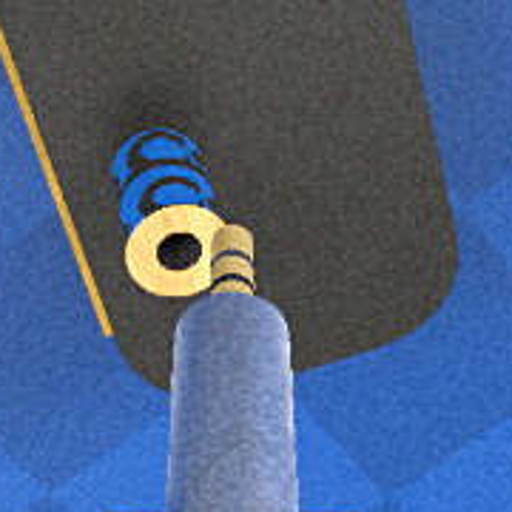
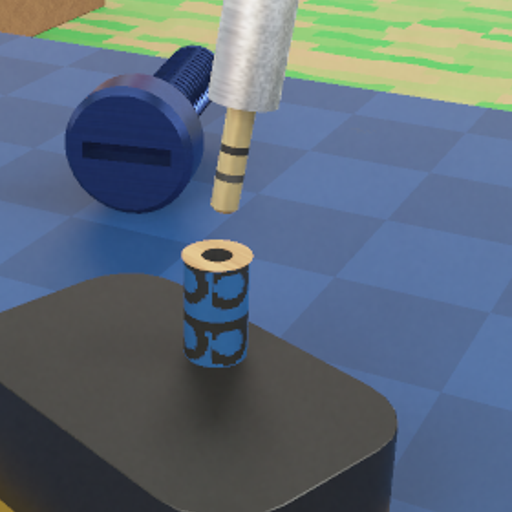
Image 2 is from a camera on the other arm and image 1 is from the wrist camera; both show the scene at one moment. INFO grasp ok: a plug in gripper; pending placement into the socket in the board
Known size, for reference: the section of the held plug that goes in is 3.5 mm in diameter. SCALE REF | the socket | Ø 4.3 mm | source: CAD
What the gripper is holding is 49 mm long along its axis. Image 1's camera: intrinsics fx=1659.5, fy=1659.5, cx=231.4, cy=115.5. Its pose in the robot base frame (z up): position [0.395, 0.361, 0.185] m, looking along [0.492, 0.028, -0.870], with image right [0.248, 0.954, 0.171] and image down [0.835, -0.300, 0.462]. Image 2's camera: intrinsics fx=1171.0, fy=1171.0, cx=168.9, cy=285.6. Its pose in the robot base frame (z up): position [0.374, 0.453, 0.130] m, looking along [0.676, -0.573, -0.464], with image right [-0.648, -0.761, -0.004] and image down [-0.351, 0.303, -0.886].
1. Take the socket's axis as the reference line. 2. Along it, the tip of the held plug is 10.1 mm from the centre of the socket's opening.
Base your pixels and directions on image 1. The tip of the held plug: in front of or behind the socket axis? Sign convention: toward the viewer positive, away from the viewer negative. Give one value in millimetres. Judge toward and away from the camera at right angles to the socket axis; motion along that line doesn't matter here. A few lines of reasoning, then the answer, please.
Image 1: tip at (231, 239), socket at (179, 251)
Image 2: tip at (223, 210), socket at (217, 255)
Let g be the gap along the axis, d the offset away from image 1's camera, and s the offset to the right in image 1
s ≈ 4.7 mm
In image 1 it looks 0.2 mm out along the axis: 0.55 g + 0.83 d - 0.02 s = 0.2
In image 2 it looks 5.6 mm out along the axis: 0.9 g + 0.33 d - 0.29 s = 5.6
Solving: g = 10.0 mm, d = -6.3 mm
=> 6.3

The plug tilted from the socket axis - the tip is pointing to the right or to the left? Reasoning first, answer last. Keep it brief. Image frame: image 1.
Tip at (231, 239)
30 mm back along its center line: (231, 479)
If it were straight, that would be at (308, 474)
The difference has a component of 74.7 px to the left
At about 14.89 px/mm, that's 74.7 / 14.89 = 5.0 mm
Its back end leans asin(5.0 / 30) = 10° that way, so its tip points to the right
=> Right

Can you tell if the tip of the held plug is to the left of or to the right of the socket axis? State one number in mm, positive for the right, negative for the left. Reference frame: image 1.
4.7
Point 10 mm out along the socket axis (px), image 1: (196, 314)
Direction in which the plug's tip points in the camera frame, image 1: [0.00, -0.47, 0.88]
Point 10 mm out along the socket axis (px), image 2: (218, 186)
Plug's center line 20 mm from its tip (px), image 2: (251, 52)
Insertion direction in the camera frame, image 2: [0.00, 0.89, 0.46]
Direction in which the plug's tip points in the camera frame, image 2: [-0.15, 0.91, 0.39]
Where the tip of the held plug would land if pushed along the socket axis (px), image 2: (222, 282)
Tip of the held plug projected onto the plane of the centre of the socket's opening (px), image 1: (212, 179)

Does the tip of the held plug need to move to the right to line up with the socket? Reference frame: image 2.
No
